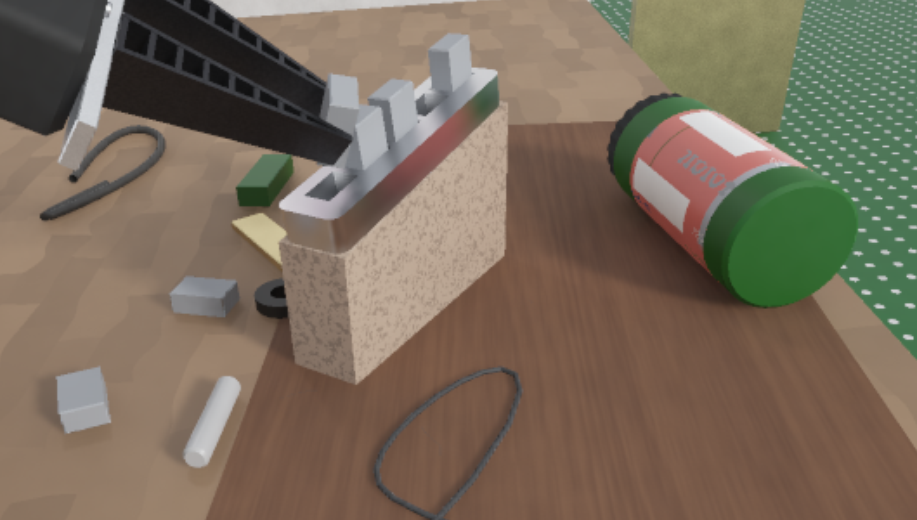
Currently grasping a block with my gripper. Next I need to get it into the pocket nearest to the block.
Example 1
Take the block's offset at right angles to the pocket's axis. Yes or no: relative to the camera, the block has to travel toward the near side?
Yes
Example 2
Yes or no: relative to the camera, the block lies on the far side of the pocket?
Yes
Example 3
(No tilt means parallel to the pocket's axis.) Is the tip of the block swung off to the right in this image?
No.
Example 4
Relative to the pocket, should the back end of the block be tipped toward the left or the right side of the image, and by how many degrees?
Toward the left side, 19 degrees
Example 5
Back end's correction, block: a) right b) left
b
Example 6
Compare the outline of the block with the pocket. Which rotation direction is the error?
Counterclockwise
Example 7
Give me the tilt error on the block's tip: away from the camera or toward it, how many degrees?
Away from the camera, 16°
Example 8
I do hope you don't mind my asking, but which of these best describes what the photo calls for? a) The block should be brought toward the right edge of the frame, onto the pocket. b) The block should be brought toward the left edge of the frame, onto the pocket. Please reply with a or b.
b
